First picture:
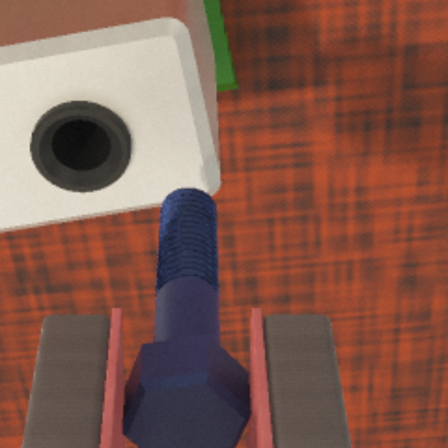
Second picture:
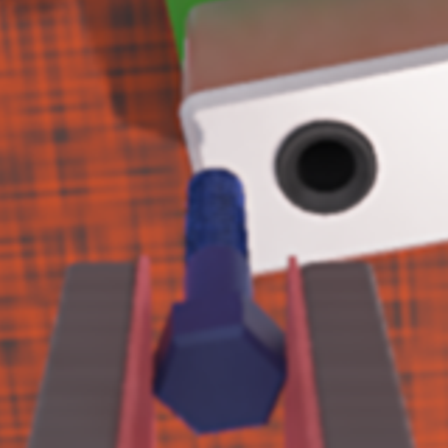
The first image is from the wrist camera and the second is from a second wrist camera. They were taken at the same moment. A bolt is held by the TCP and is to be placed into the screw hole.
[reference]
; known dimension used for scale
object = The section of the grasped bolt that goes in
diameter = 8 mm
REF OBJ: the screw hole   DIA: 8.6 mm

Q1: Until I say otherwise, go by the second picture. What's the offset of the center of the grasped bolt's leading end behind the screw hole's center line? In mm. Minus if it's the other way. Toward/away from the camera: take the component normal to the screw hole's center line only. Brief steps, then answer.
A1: The second picture: tip at [215, 191], screw hole at [327, 171]
The first picture: tip at [188, 210], screw hole at [80, 151]
Let g be the gap along the axis, d the offset away from the second picture's camera, and s the offset to the right in the second picture
s ≈ -15.2 mm
In the second picture it looks -0.3 mm out along the axis: 0.44 g + 0.89 d + 0.09 s = -0.3
In the first picture it looks 5.7 mm out along the axis: 0.52 g - 0.82 d + 0.24 s = 5.7
Solving: g = 11.2 mm, d = -4.3 mm
Answer: -4.3
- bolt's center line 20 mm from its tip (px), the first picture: [187, 299]
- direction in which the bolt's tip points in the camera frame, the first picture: [0.01, -0.46, 0.89]
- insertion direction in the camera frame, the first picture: [0.00, -0.47, 0.88]
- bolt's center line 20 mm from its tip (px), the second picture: [217, 271]
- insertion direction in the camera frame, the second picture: [0.03, -0.43, 0.90]
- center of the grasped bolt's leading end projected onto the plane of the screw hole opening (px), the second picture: [215, 155]
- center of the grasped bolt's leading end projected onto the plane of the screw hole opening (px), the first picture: [188, 167]
